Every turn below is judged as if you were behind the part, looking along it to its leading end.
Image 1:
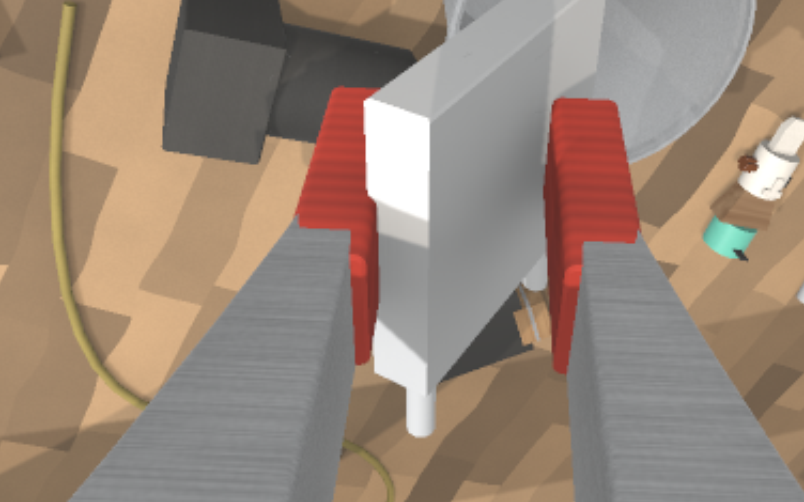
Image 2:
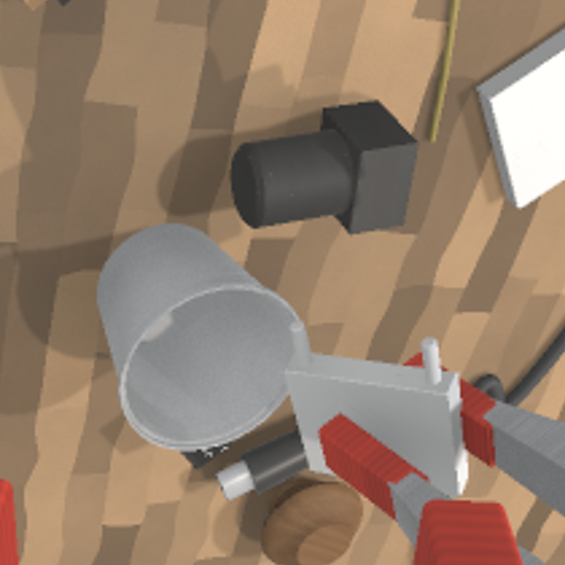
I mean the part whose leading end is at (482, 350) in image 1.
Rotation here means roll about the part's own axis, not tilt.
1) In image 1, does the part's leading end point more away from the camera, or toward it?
Away
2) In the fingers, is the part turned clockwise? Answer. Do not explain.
Yes
